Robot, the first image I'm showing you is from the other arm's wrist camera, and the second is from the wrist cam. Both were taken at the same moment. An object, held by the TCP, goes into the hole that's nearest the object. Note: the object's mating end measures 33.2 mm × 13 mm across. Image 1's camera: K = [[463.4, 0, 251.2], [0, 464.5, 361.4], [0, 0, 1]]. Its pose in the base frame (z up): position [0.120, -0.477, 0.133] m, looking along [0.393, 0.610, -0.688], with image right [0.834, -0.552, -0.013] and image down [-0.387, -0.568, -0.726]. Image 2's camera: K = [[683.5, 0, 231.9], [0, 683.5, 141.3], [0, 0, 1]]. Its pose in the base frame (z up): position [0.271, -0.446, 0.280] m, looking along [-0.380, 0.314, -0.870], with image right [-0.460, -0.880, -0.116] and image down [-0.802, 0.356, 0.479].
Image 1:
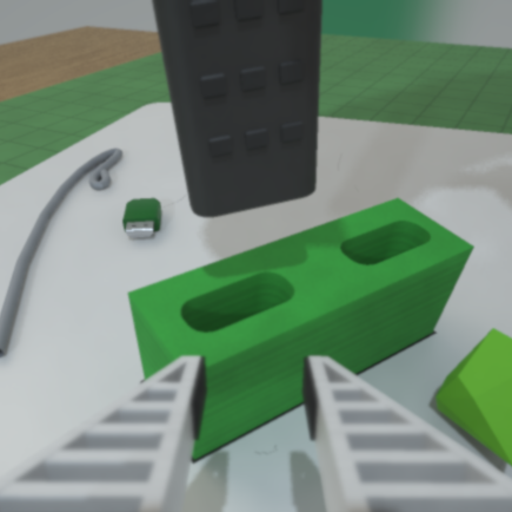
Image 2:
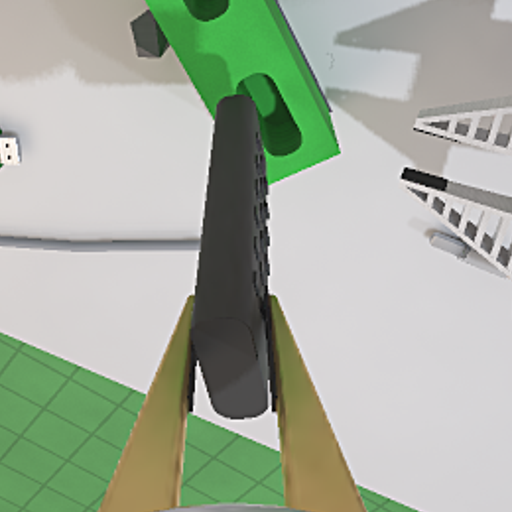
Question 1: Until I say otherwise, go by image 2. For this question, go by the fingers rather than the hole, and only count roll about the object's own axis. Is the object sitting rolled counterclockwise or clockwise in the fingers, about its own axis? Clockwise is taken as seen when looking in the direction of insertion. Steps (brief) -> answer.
Across its tip, its midline runs from [222, 140] to [261, 135]
Square in the fingers, that would run from [222, 137] to [261, 138]
So it's rolled about 10° counterclockwise
So: counterclockwise
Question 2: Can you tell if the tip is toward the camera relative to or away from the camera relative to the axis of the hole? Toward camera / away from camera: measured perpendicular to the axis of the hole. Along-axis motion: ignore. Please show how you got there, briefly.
Image 2: tip at [242, 138], hole at [269, 116]
Image 1: tip at [253, 195], hole at [239, 300]
Let g be the gap along the axis, d the offset away from image 2's camera, and s the offset to the right in image 2
s ≈ -9.9 mm
In image 2 it looks 6.5 mm out along the axis: 0.4 g + 0.91 d + 0.04 s = 6.5
In image 1 it looks 27.0 mm out along the axis: 0.75 g - 0.11 d - 0.65 s = 27.0
Solving: g = 26.8 mm, d = -4.2 mm
So: toward
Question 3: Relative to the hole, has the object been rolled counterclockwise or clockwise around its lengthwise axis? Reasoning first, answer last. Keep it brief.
Across its tip, its midline runs from [222, 140] to [261, 135]
Matched to the hole, that would run from [224, 145] to [259, 130]
So it's rolled about 17° clockwise
So: clockwise
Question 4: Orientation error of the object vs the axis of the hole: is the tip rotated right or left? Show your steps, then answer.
Tip at [242, 138]
50 mm back along its center line: [237, 237]
If it were straight, that would be at [241, 219]
The difference has a component of 5.0 px left
At about 3.73 px/mm, that's 5.0 / 3.73 = 1.3 mm
Its tail end leans asin(1.3 / 50) = 1° that way, so its tip points right
So: right
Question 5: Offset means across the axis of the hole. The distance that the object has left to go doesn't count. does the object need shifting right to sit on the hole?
yes
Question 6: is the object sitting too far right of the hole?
no
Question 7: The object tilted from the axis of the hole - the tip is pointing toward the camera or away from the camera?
toward
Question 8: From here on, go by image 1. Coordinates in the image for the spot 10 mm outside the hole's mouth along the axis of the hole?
[240, 272]
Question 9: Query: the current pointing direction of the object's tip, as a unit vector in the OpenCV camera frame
[0.07, 0.66, 0.75]
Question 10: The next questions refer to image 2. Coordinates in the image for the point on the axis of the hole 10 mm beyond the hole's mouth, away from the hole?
[270, 127]
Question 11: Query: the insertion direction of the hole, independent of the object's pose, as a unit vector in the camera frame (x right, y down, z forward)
[0.02, -0.44, 0.90]
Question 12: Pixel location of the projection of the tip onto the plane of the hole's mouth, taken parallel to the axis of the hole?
[242, 106]
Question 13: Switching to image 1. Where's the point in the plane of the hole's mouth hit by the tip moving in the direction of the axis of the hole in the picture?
[248, 277]
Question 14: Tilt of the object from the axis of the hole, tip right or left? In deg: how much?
7° right
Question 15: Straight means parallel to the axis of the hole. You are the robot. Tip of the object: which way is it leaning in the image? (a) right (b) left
a
